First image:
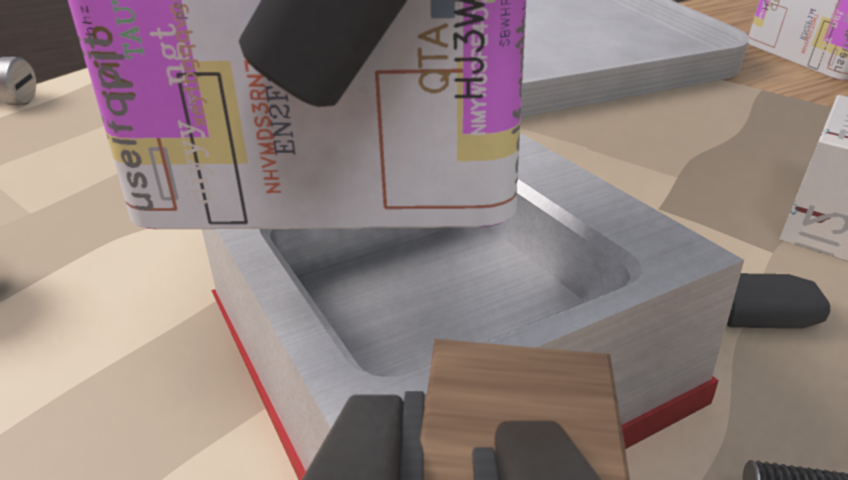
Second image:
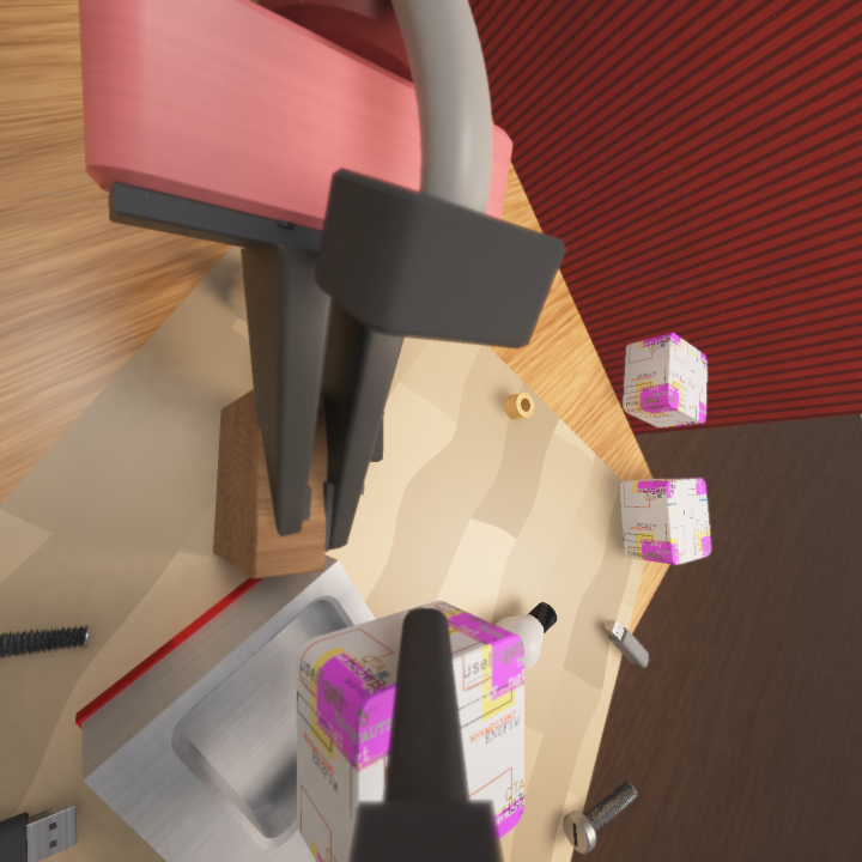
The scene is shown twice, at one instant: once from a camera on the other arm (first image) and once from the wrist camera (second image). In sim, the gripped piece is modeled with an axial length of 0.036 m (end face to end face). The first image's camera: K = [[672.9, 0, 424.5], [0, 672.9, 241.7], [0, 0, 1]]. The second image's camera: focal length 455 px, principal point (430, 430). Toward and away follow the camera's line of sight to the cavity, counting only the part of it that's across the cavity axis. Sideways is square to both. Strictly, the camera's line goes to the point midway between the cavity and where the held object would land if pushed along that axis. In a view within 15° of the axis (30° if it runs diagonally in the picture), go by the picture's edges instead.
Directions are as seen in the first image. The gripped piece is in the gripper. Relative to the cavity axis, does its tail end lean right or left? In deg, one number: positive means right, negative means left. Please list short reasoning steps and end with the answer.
Leading end at (343, 150)
10 mm back along its center line: (338, 96)
If it were straight, that would be at (338, 97)
The difference has a component of 0.1 px left
At about 5.81 px/mm, that's 0.1 / 5.81 = 0.0 mm
Its tail end leans asin(0.0 / 10) = 0° that way
Answer: 0
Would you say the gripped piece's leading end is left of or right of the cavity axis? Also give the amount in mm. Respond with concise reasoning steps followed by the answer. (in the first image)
Leading end at (343, 150), cavity at (439, 243)
Gap along the axis ≈ 25.8 mm
Pushed straight in, it lands at (355, 268)
Its miss has a component of 85.5 px left
Scale that way ≈ 4.85 px/mm
Offset = 85.5 / 4.85 = 17.6 mm
Answer: 17.6 mm left
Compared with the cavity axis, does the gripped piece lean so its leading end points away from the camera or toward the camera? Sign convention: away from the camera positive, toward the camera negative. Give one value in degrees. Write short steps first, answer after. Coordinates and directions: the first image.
Leading end at (343, 150)
10 mm back along its center line: (338, 96)
If it were straight, that would be at (338, 97)
The difference has a component of 0.5 px away from the camera
At about 2.03 px/mm, that's 0.5 / 2.03 = 0.2 mm
Its tail end leans asin(0.2 / 10) = 1° that way, so its leading end points toward the camera
Answer: -1
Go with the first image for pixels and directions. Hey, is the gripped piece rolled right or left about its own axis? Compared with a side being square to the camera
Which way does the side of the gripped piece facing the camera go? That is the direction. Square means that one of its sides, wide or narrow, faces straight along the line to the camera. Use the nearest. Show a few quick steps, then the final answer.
Across its leading end, its midline runs from (185, 152) to (505, 148)
Square to the camera, that would run from (178, 163) to (501, 138)
So it's rolled about 10° left
Answer: left
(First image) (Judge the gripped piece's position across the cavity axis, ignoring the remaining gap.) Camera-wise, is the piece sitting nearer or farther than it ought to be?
nearer
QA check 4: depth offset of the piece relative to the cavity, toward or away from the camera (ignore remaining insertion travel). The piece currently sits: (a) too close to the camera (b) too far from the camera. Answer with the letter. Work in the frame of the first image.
a
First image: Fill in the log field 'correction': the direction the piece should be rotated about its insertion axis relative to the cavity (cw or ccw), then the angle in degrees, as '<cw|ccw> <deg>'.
ccw 31
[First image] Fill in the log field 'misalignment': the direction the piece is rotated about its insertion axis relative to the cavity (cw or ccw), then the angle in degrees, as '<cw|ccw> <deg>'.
cw 31
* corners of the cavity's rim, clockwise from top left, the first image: (261, 219), (480, 160), (645, 270), (372, 378)
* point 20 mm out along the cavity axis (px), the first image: (438, 157)
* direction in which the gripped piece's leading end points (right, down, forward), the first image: [0.03, 0.86, 0.51]
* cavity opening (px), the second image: (301, 716)
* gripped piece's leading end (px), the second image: (381, 704)
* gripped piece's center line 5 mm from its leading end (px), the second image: (389, 712)
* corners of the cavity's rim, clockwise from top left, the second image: (169, 735), (327, 593), (398, 702), (274, 850)
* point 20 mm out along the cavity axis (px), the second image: (326, 746)
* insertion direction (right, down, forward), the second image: [-0.61, 0.03, 0.79]
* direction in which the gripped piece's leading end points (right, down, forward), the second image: [-0.62, 0.00, 0.79]
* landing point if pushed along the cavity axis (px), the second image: (344, 673)
